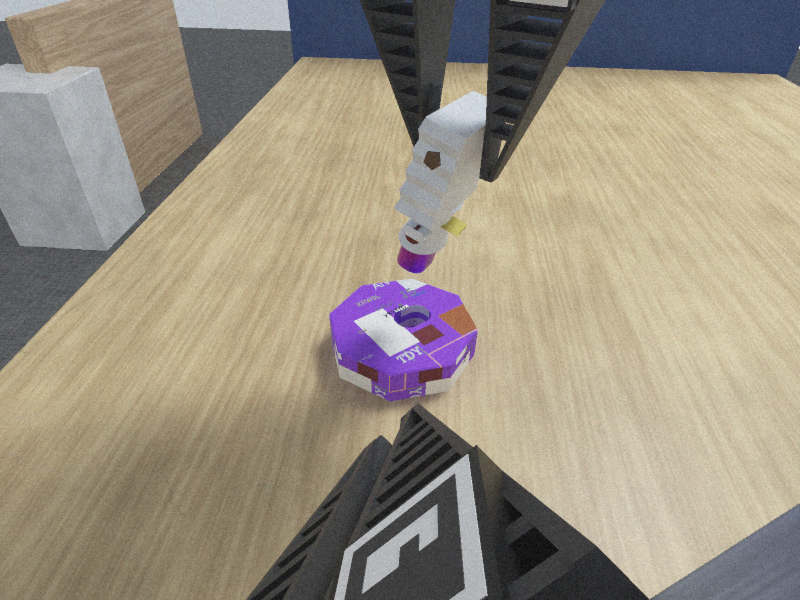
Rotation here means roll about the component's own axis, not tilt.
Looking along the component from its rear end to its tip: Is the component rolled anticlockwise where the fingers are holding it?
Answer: yes
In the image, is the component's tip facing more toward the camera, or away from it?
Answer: away
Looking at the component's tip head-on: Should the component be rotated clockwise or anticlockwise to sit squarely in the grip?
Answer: anticlockwise
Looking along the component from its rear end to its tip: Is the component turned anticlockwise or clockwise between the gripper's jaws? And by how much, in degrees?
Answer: 6.6° anticlockwise
